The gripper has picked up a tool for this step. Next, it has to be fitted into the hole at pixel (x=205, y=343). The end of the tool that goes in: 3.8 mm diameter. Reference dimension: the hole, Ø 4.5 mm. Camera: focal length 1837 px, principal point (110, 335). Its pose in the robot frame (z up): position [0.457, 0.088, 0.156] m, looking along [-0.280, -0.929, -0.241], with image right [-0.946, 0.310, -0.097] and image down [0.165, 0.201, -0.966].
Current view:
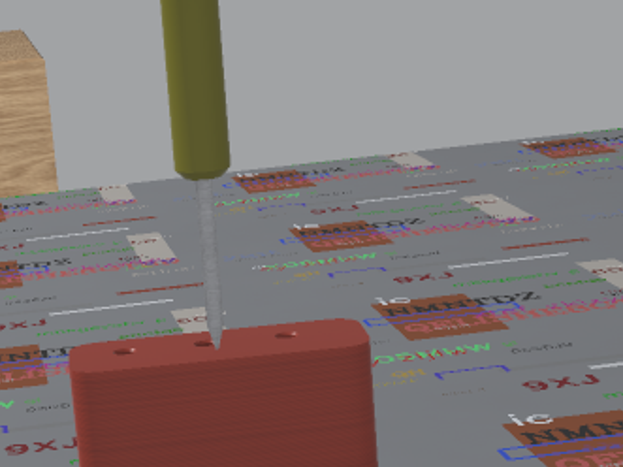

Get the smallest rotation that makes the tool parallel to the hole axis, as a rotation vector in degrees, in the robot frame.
[0, 0, 0]
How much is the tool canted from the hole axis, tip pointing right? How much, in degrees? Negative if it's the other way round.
0
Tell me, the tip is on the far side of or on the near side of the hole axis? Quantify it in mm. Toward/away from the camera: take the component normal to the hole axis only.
10.2 mm to the near side
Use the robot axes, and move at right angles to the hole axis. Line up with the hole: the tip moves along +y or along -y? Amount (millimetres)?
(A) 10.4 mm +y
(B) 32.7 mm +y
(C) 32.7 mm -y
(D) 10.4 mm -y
D
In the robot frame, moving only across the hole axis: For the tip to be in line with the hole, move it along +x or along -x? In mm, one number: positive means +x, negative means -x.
-1.1
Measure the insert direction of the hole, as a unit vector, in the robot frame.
[0.00, 0.00, -1.00]
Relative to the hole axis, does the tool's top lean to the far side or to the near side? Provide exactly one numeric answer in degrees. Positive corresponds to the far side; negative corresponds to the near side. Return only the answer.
0
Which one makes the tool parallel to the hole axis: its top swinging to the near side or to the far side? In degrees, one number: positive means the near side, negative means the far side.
0
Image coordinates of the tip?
(217, 349)
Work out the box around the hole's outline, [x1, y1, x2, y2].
[195, 340, 215, 345]
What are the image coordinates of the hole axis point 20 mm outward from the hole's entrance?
(198, 256)
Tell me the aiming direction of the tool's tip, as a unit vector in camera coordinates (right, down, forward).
[0.09, 0.97, 0.24]
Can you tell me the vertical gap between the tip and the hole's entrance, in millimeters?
1.0
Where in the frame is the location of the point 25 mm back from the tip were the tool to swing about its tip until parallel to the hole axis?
(207, 238)
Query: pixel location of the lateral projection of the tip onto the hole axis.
(205, 338)
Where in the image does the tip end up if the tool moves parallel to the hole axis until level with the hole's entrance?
(217, 353)
